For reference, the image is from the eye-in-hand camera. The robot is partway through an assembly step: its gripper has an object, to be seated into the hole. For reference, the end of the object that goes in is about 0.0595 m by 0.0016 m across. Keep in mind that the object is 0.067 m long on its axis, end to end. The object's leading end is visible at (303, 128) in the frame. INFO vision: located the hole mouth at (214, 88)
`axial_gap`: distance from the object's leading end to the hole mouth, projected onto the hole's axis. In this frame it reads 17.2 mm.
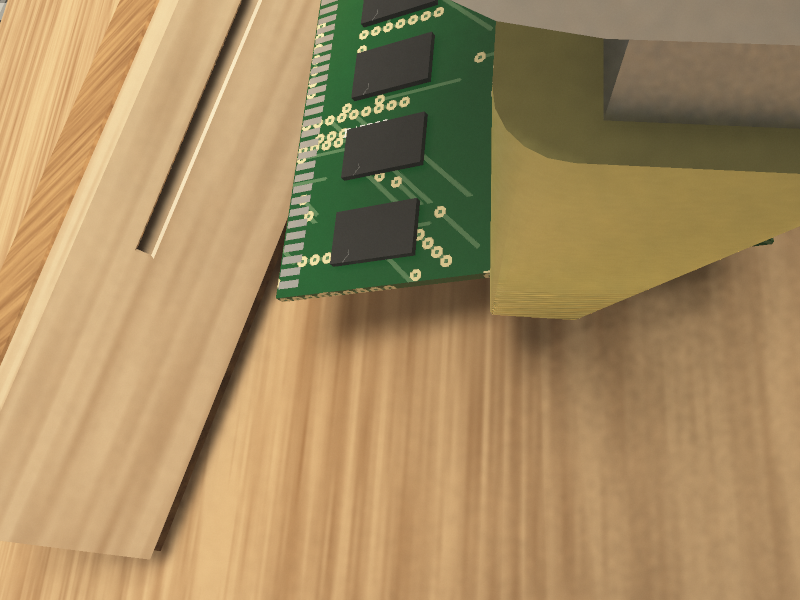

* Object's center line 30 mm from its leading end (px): (473, 86)
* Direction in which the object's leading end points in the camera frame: [-0.87, 0.09, 0.49]
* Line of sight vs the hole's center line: 30°
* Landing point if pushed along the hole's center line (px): (245, 126)
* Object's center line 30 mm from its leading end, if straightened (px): (435, 132)
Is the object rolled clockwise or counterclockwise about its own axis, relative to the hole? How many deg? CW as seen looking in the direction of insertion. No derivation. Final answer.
Clockwise, 1°
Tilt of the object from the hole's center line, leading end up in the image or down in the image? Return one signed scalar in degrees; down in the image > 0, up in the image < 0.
12
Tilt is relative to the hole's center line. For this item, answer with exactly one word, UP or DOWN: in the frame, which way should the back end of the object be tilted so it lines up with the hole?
DOWN
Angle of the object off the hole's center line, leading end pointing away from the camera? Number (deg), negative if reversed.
-20
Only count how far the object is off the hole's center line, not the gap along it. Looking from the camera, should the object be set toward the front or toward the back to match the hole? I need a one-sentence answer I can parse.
It should be set toward the front.
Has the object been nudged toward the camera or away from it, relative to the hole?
Away from it
